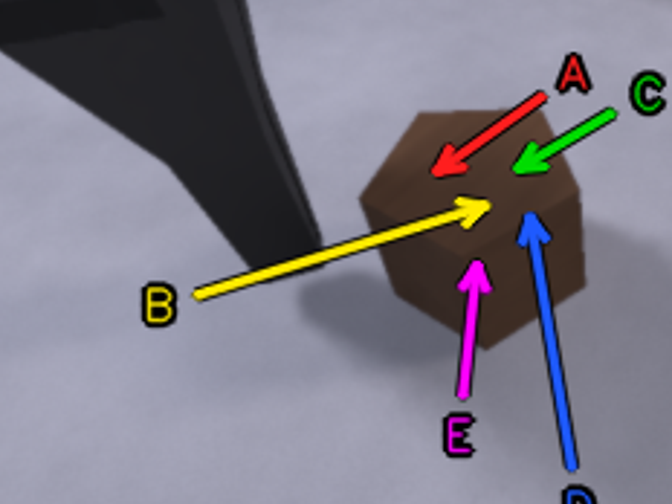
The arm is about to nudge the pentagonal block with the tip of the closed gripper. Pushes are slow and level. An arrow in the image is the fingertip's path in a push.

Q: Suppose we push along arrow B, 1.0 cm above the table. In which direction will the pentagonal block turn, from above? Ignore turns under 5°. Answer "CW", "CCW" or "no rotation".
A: CW
